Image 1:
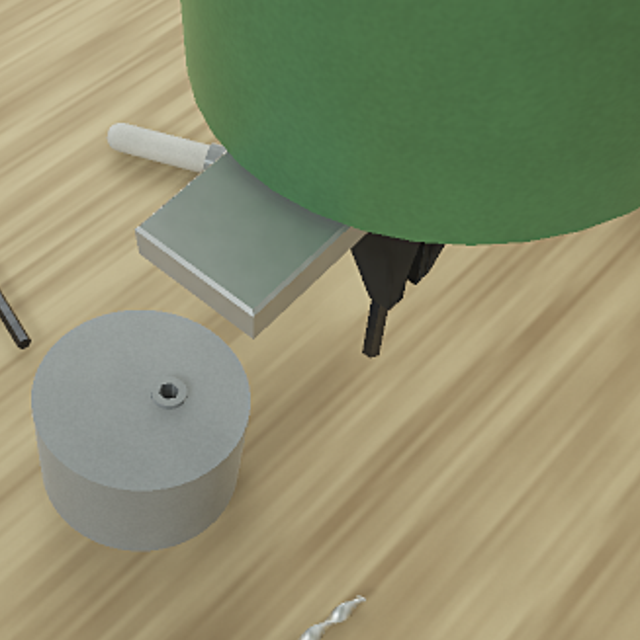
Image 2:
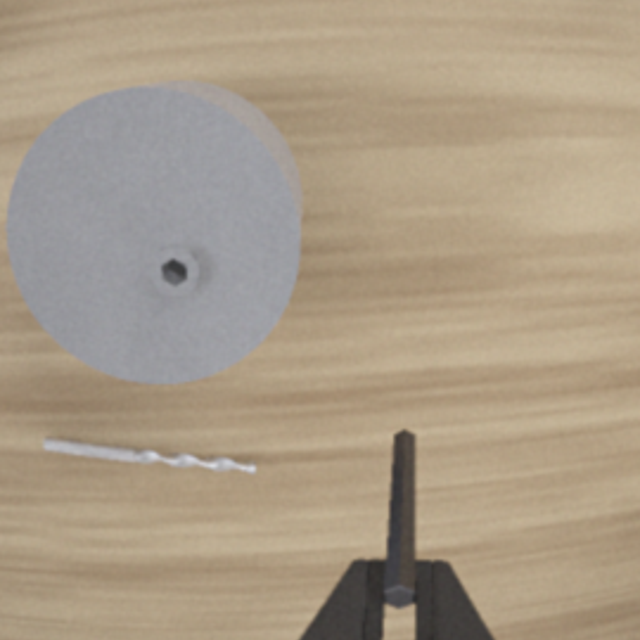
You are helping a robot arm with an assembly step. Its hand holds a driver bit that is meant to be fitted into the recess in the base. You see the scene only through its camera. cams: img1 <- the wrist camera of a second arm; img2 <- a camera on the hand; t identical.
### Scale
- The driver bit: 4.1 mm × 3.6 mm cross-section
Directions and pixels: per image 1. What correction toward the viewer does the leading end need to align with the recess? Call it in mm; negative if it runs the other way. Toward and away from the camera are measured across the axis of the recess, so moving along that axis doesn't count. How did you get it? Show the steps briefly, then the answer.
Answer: Image 1: leading end at [371, 350], recess at [168, 391]
Image 2: leading end at [404, 438], recess at [174, 272]
Let g be the gap along the axis, d the offset away from image 1's camera, and s the offset to the right in image 1
s ≈ 40.6 mm
In image 1 it looks 11.1 mm out along the axis: 0.57 g + 0.81 d - 0.14 s = 11.1
In image 2 it looks 4.2 mm out along the axis: 0.37 g - 0.86 d + 0.35 s = 4.2
Solving: g = 8.0 mm, d = 15.1 mm
Answer: 15.1
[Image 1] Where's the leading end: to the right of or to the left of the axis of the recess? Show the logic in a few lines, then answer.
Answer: Leading end at [371, 350], recess at [168, 391]
Gap along the axis ≈ 8.1 mm
Pushed straight in, it lands at [363, 372]
Its miss has a component of 186.9 px to the right
Scale that way ≈ 4.6 px/mm
Offset = 186.9 / 4.6 = 40.6 mm
Answer: Right
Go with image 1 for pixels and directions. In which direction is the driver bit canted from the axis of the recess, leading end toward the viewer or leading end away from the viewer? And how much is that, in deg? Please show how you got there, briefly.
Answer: If it were straight, the driver bit would be seen about 39° from end-on
It's seen about 32° from end-on
Its back end leans 39 - 32 = 7° toward the viewer, so its leading end points away from the viewer
Answer: Away, 7°
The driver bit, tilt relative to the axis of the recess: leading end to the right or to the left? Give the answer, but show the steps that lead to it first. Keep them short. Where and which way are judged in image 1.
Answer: Leading end at [371, 350]
10 mm back along its center line: [376, 325]
If it were straight, that would be at [381, 321]
The difference has a component of 4.8 px to the left
At about 5.0 px/mm, that's 4.8 / 5.0 = 1.0 mm
Its back end leans asin(1.0 / 10) = 6° that way, so its leading end points to the right
Answer: Right
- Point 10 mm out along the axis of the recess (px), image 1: [170, 364]
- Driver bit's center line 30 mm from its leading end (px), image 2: [400, 568]
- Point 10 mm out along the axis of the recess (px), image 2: [160, 295]
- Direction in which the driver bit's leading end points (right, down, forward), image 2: [0.03, -0.30, 0.95]
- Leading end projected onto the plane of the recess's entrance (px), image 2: [398, 413]
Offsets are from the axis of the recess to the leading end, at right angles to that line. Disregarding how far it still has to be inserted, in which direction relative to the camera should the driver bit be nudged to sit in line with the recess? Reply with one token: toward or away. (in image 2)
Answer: toward
